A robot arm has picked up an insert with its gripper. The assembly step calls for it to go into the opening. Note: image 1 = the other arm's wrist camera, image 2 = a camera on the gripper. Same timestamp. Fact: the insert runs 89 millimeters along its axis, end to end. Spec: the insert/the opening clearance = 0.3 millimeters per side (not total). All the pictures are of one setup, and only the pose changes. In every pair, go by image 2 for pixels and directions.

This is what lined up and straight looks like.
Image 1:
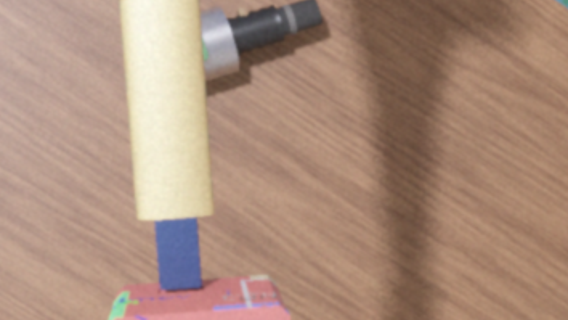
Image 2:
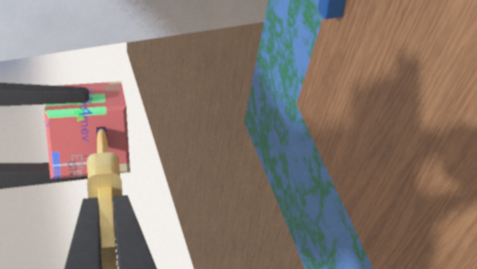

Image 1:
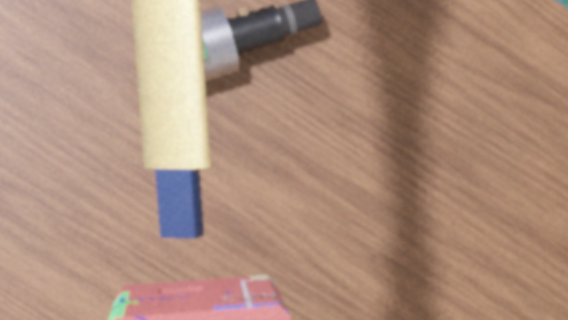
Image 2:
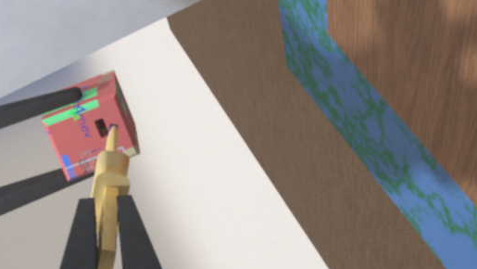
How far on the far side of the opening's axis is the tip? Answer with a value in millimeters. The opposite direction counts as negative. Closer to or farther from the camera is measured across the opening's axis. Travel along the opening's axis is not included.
-1

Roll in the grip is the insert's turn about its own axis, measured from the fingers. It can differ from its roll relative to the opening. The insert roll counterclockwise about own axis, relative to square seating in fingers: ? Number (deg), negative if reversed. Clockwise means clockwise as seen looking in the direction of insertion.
-13

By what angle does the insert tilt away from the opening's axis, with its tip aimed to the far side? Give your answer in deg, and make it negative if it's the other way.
-1
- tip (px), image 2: (112, 132)
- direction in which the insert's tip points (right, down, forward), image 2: [-0.05, -0.31, 0.95]

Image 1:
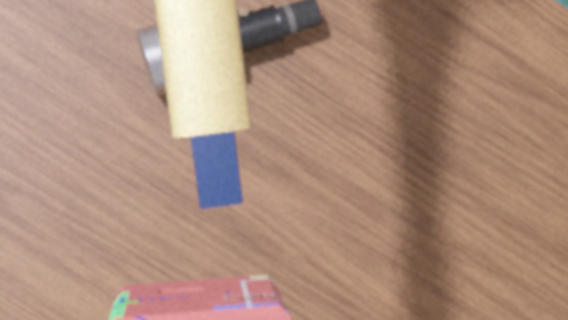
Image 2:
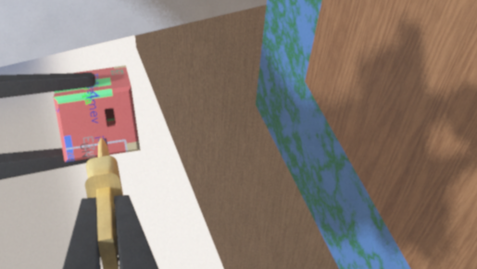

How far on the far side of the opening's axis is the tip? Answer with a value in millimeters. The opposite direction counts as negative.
6

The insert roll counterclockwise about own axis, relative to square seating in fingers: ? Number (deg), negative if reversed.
6

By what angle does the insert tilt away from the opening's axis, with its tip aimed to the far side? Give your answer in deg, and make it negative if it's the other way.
3
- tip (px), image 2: (103, 146)
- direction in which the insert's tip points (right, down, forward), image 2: [-0.09, -0.24, 0.97]

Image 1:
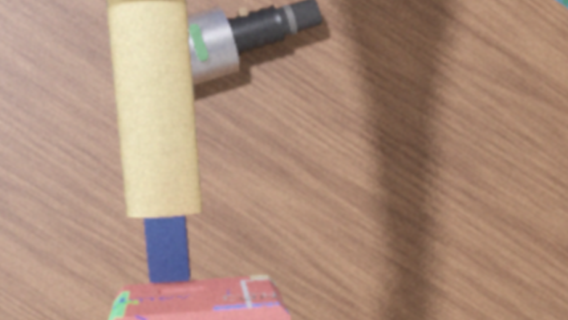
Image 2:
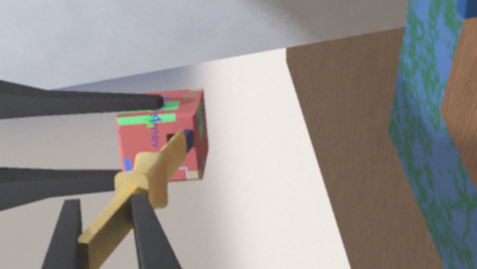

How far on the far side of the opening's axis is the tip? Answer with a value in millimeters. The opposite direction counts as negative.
-4

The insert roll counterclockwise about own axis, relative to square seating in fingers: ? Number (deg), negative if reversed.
0

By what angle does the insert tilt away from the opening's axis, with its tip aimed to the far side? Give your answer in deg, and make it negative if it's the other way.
-4
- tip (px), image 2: (189, 137)
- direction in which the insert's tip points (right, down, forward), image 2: [0.27, -0.28, 0.92]
